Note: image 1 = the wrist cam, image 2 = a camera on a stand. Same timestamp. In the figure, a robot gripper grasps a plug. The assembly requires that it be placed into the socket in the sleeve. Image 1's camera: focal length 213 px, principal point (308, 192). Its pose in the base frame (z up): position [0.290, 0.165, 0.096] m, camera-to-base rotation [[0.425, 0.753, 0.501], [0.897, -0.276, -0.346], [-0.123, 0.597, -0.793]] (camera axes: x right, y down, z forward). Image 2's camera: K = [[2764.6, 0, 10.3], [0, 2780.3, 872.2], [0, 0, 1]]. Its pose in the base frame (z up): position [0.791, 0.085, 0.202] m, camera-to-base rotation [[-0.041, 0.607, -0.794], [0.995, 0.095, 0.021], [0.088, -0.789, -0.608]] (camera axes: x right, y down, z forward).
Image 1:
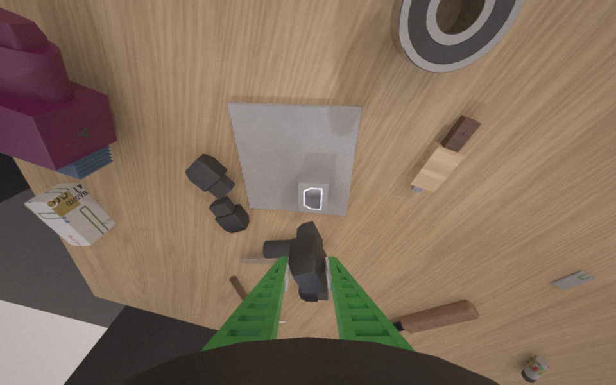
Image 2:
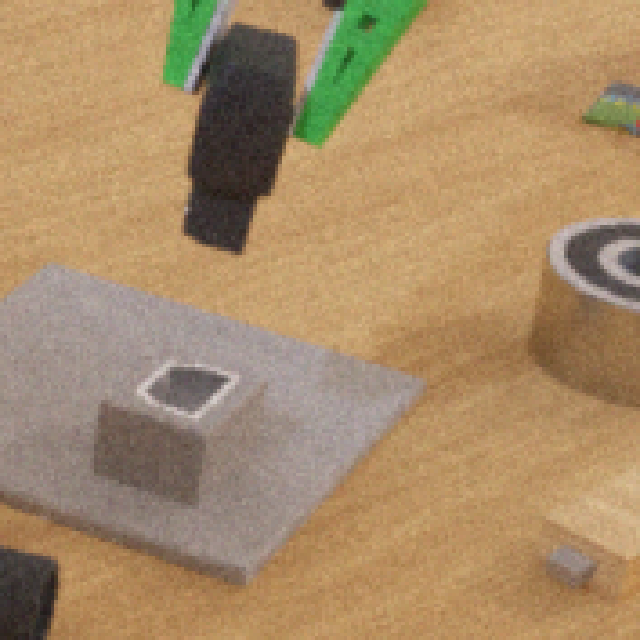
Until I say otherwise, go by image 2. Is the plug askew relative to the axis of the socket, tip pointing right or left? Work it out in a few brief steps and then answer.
Tip at (214, 225)
30 mm back along its center line: (261, 53)
If it were straight, that would be at (240, 46)
The difference has a component of 21.9 px right
At about 6.4 px/mm, that's 21.9 / 6.4 = 3.4 mm
Its rear end leans asin(3.4 / 30) = 7° that way, so its tip points left
Answer: Left
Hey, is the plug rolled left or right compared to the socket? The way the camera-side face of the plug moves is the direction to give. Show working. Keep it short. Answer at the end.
Across its tip, its midline runs from (183, 218) to (245, 233)
Matched to the socket, that would run from (186, 213) to (242, 238)
So it's rolled about 21° right
Answer: Right
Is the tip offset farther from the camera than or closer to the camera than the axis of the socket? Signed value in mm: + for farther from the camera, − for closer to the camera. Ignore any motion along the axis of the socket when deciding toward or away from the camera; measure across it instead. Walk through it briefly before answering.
Image 2: tip at (214, 225), socket at (185, 387)
Image 1: tip at (309, 232), socket at (312, 198)
Let g be the gap along the axis, d the offset away from image 2's camera, and s the offset to the right in image 2
s ≈ 1.0 mm
In image 2 it looks 26.2 mm out along the axis: 0.89 g + 0.46 d = 26.2
In image 1 it looks 19.0 mm out along the axis: 0.63 g - 0.69 d - 0.36 s = 19.0
Solving: g = 29.9 mm, d = -0.8 mm
Answer: -0.8
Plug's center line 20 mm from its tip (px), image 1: (309, 262)
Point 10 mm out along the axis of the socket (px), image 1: (311, 208)
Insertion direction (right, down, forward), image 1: [0.12, -0.60, 0.79]
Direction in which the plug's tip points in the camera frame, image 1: [0.00, -0.60, 0.80]
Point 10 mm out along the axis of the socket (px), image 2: (193, 333)
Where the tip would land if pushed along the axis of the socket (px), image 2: (191, 390)
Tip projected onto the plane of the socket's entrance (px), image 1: (314, 199)
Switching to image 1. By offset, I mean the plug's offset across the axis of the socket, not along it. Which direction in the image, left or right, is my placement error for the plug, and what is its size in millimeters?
Right, 1.2 mm
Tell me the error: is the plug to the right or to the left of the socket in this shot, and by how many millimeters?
To the right, 1.2 millimeters
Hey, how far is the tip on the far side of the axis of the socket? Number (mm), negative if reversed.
0.2
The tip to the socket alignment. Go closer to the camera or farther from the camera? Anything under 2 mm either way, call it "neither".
neither
